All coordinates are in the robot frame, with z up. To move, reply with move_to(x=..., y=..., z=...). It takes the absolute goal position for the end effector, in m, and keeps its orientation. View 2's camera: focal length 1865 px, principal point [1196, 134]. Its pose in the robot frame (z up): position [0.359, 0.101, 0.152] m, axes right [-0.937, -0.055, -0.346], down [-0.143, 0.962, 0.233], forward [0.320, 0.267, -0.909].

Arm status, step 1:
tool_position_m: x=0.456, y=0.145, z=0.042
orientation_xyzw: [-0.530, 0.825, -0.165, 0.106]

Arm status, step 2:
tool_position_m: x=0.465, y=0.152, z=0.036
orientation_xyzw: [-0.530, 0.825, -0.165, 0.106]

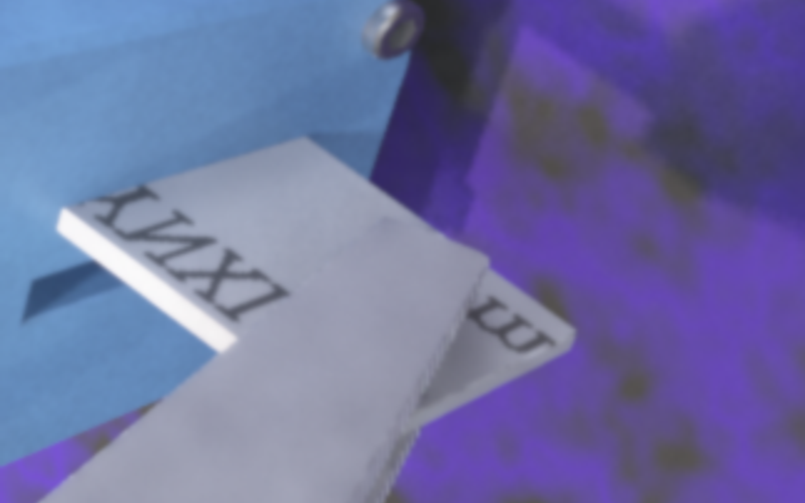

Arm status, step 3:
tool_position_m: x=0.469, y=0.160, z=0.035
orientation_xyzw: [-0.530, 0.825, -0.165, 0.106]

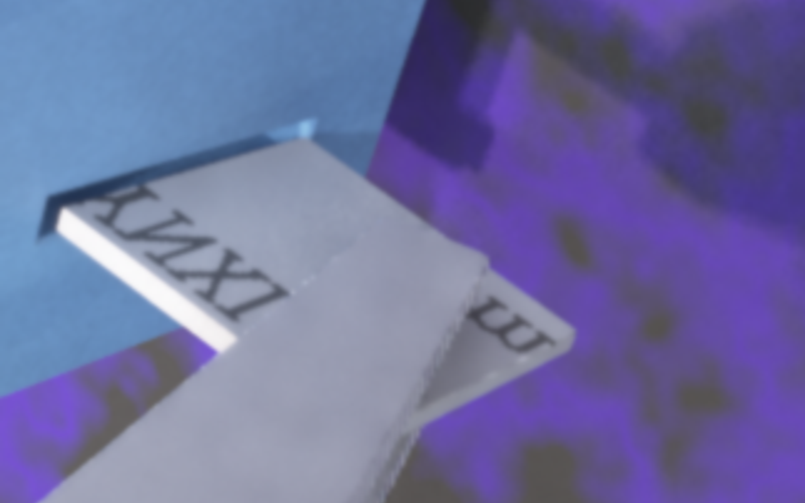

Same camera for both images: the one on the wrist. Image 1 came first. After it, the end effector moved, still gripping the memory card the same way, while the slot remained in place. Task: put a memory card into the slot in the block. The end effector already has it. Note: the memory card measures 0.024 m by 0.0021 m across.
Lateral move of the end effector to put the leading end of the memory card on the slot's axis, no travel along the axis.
move_to(x=0.469, y=0.160, z=0.035)

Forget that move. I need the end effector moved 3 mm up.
move_to(x=0.469, y=0.160, z=0.038)

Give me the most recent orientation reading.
[-0.530, 0.825, -0.165, 0.106]
